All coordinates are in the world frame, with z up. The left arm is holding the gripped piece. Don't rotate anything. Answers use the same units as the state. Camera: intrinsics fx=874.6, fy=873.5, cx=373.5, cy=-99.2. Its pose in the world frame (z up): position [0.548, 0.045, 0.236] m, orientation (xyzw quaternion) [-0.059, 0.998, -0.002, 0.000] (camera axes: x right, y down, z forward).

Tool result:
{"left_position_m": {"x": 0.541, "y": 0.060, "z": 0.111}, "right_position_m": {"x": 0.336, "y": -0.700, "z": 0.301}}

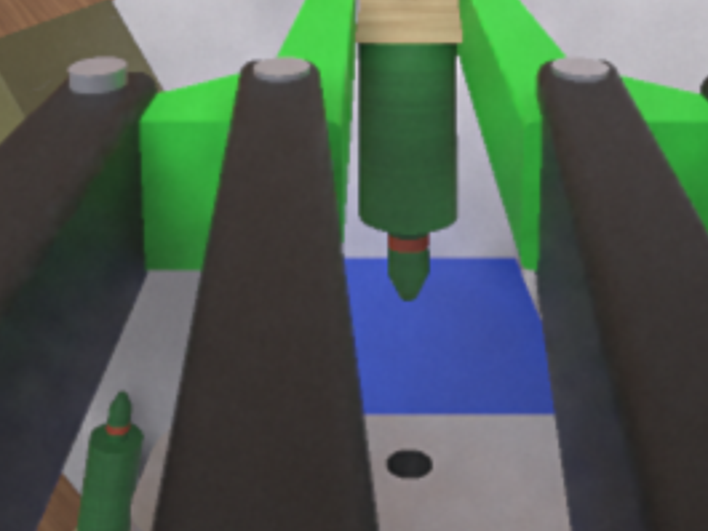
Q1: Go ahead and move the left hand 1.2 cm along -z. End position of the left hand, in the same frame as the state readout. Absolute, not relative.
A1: {"x": 0.541, "y": 0.060, "z": 0.099}
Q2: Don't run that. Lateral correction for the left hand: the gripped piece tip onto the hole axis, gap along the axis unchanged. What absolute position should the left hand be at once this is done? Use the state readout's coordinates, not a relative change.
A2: {"x": 0.541, "y": 0.060, "z": 0.111}
